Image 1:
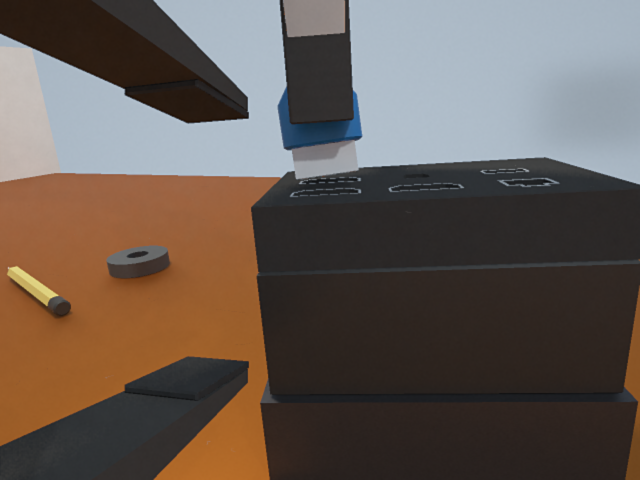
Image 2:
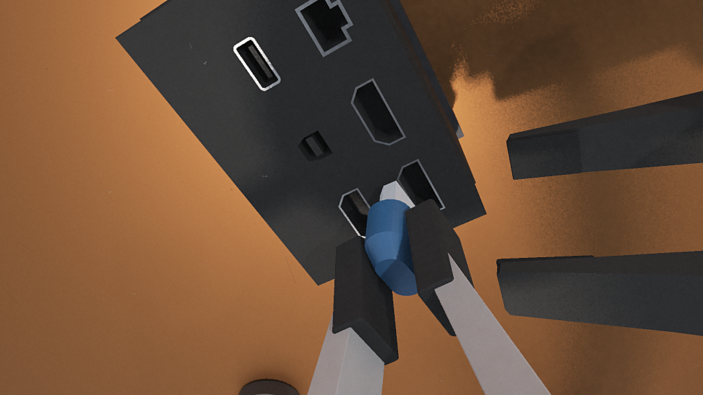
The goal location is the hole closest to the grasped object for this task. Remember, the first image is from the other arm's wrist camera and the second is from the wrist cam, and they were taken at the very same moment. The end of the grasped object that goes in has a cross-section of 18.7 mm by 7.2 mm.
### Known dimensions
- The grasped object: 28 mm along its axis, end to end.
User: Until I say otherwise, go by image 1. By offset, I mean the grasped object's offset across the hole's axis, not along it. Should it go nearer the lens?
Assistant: Yes
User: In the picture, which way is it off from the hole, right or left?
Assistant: right
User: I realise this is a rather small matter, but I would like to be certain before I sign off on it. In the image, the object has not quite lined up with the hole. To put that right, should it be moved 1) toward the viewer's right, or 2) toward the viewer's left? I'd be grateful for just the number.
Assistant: 2
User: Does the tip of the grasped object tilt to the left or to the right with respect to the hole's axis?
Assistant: right
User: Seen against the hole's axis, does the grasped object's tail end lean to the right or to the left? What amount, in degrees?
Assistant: 4 degrees left
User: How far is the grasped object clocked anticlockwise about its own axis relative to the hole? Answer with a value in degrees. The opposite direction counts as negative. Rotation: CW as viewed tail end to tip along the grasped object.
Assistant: 4
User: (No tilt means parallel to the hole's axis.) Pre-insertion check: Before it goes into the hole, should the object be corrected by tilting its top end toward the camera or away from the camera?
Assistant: Its top end should be tilted 10° toward the camera.
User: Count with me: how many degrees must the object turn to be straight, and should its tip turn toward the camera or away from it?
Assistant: 10 degrees, away from the camera.
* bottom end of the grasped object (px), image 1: (327, 175)
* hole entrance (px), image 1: (326, 192)
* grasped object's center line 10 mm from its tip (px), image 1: (322, 142)
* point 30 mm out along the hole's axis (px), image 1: (319, 83)
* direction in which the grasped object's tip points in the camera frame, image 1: [0.14, 0.98, 0.12]
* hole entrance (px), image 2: (419, 190)
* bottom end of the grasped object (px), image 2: (401, 204)
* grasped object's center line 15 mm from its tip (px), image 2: (400, 241)
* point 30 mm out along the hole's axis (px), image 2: (432, 252)
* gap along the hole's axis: 3.8 mm
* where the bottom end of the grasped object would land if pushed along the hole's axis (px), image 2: (400, 198)
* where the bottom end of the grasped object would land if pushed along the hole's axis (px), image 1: (328, 188)
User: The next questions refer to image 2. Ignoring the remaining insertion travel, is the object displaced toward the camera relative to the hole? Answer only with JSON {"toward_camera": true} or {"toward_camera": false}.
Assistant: {"toward_camera": false}
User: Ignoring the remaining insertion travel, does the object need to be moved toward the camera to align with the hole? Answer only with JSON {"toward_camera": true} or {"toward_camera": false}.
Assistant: {"toward_camera": true}
